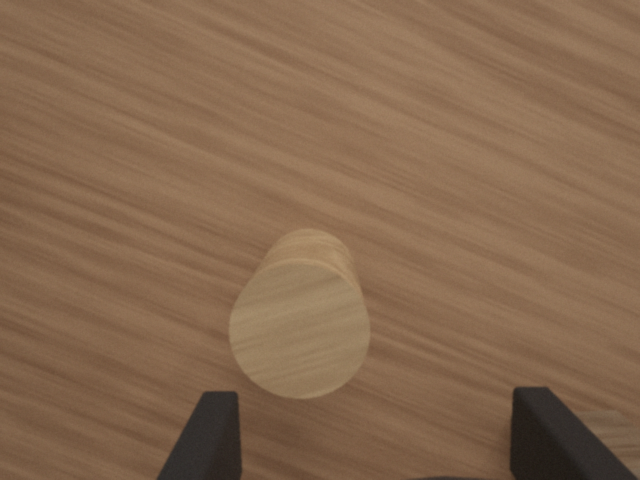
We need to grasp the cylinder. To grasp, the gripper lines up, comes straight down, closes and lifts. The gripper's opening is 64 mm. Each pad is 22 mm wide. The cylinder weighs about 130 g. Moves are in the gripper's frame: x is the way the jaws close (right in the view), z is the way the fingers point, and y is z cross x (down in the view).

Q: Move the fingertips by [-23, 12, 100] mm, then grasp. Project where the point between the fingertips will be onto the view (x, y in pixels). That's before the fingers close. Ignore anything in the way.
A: [301, 332]

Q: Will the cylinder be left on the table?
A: No.
